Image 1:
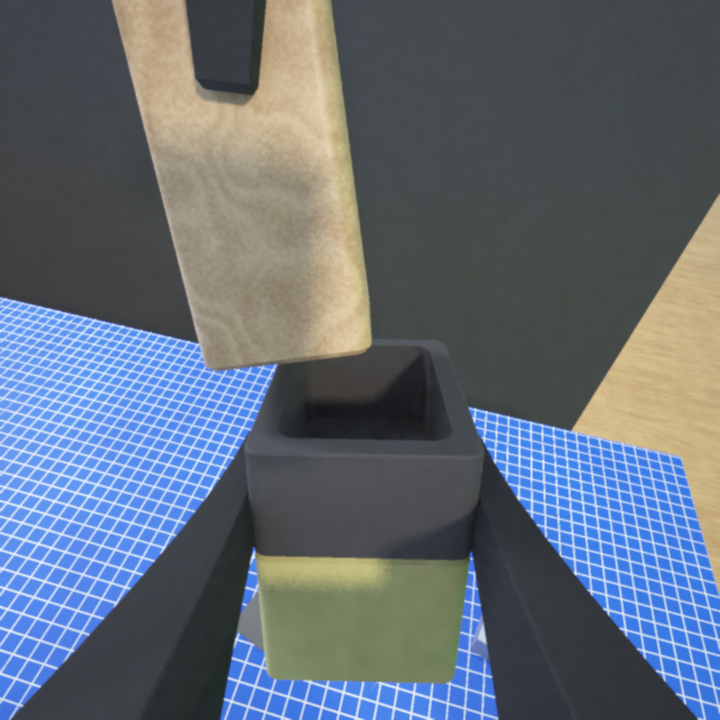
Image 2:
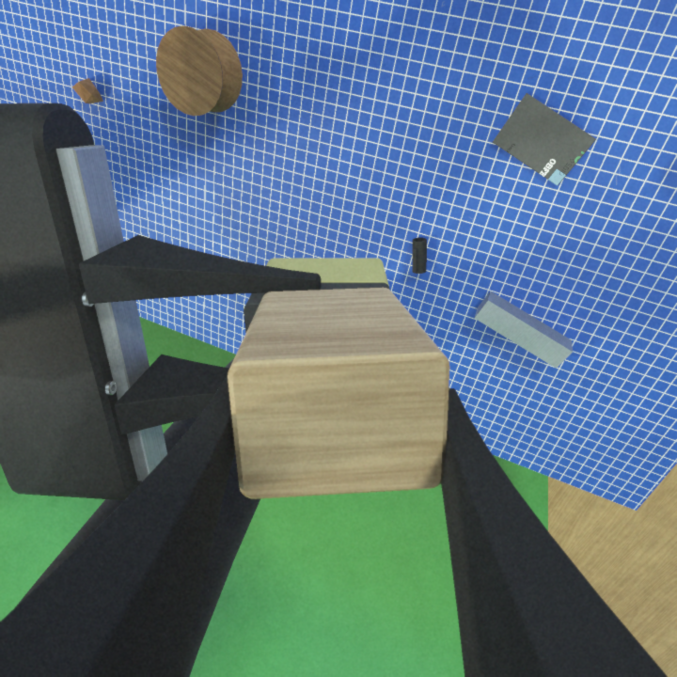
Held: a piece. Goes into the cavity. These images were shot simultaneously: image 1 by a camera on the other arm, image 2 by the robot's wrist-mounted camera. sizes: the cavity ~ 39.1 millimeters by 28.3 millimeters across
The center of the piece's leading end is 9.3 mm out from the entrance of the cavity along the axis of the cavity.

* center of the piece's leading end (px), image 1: (300, 330)
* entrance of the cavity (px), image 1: (365, 383)
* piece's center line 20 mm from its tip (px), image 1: (281, 222)
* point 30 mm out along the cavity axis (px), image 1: (367, 222)
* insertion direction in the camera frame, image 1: [-0.01, 0.91, 0.40]
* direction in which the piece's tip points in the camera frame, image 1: [0.13, 0.93, 0.34]
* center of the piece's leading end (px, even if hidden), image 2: (328, 333)
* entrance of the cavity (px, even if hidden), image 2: (320, 356)
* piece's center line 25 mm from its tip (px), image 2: (332, 362)
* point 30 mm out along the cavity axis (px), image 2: (315, 408)
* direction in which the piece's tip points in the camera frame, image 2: [-0.06, -0.29, 0.95]
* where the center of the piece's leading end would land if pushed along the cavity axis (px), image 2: (329, 321)
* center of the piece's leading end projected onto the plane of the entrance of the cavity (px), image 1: (302, 375)
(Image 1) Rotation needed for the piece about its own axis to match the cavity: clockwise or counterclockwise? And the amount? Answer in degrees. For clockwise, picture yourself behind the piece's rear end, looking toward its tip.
1° clockwise
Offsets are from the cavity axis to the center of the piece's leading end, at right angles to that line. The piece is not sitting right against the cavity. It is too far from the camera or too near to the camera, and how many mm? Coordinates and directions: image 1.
Too far from the camera, by 4.1 mm.
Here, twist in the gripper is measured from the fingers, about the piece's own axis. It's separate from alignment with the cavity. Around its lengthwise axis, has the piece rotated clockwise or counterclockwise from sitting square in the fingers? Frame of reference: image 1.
counterclockwise
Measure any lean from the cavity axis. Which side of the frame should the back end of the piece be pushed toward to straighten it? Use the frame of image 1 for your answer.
Right
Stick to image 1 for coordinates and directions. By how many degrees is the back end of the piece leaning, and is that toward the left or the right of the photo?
8°, toward the left.
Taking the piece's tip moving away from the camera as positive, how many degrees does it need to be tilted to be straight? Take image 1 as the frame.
5°
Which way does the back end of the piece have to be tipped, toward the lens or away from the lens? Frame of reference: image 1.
Toward the lens
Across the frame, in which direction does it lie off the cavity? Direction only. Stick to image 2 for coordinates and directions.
right
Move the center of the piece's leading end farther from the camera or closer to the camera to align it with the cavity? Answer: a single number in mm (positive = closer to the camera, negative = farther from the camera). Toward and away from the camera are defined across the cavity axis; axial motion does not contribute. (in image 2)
-12.7
